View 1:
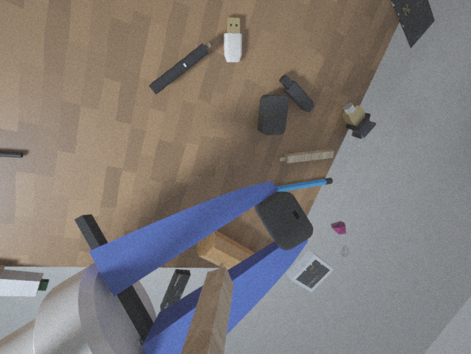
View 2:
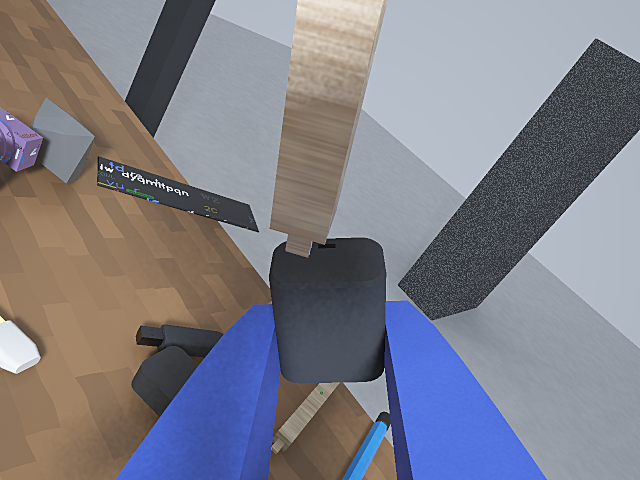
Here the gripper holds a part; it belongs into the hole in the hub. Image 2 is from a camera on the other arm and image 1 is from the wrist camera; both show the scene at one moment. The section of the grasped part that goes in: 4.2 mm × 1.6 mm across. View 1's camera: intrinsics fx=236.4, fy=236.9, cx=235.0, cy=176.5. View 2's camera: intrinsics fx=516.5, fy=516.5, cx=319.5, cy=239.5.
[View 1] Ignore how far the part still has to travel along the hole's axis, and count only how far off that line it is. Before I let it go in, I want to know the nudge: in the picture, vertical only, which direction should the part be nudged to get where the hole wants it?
Up
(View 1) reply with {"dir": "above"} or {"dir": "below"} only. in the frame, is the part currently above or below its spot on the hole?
{"dir": "below"}
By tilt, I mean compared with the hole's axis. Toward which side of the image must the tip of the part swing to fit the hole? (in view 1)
Left
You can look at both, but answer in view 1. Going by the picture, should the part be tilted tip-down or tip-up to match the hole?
tip-down
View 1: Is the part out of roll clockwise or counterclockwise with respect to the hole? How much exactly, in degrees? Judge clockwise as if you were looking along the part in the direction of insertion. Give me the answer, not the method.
clockwise, 12°
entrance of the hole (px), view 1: [296, 214]
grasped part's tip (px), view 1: [223, 267]
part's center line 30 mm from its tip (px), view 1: [210, 323]
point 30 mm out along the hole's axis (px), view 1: [313, 221]
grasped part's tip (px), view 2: [297, 251]
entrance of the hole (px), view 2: [326, 245]
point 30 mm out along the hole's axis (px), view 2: [321, 143]
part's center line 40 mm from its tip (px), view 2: [339, 30]
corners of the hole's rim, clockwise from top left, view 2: [318, 244], [335, 243], [335, 247], [318, 248]
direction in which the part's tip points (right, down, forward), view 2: [-0.16, 0.68, 0.71]
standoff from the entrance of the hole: 27.7 mm
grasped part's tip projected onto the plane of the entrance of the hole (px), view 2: [307, 364]
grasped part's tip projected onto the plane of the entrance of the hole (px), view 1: [225, 251]
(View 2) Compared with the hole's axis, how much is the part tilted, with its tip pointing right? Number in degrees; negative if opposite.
-11
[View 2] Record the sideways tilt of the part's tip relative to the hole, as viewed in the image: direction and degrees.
Left, 11°
